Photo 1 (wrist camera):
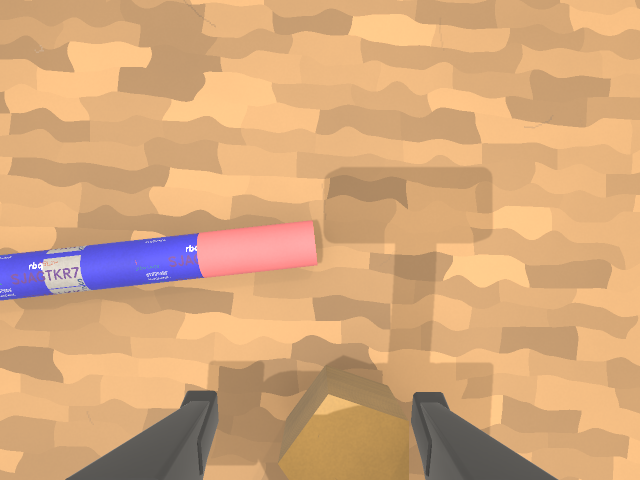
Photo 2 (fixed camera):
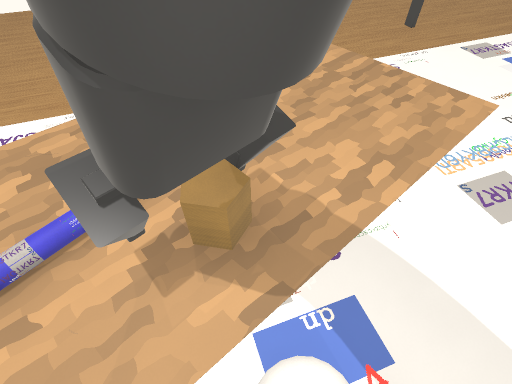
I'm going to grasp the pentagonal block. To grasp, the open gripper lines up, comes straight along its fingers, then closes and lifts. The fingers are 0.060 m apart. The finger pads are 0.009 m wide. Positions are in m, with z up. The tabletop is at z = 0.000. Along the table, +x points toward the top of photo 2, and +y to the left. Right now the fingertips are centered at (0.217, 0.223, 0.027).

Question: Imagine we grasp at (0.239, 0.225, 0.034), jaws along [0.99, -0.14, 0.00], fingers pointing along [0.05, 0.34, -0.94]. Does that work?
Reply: No.
